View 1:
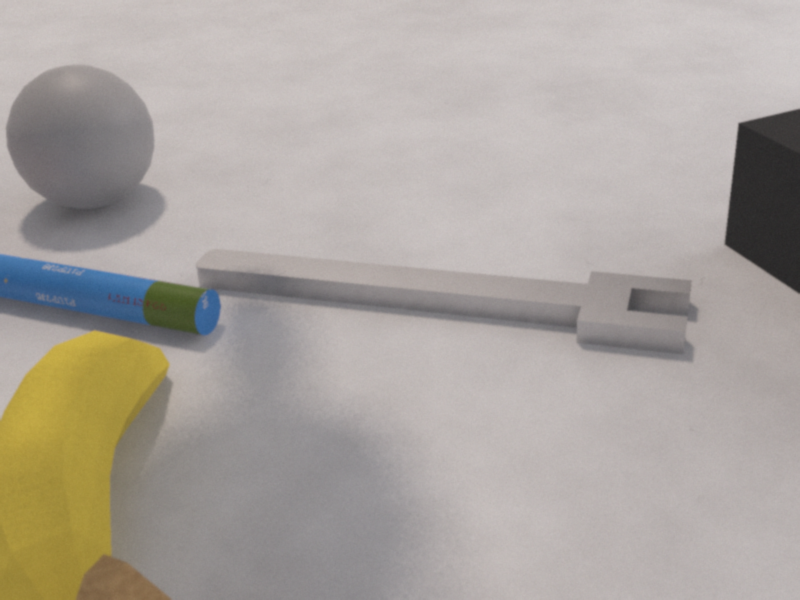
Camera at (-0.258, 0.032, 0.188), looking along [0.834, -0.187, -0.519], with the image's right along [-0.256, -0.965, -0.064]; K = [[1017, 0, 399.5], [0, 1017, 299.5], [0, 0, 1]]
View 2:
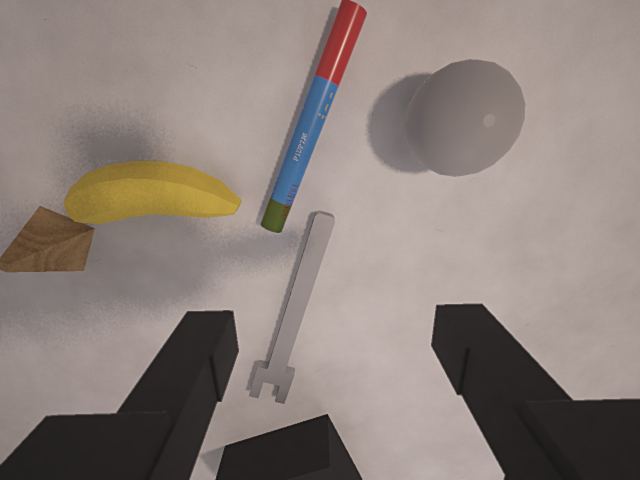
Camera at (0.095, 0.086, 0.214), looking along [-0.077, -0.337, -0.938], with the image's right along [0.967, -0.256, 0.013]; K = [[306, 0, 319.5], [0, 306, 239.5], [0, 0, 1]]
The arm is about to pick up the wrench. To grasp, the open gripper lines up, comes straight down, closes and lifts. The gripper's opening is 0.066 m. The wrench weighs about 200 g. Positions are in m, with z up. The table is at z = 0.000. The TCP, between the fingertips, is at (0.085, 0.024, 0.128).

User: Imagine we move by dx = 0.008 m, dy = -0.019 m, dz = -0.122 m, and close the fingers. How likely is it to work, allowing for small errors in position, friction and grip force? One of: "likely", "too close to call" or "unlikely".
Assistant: too close to call
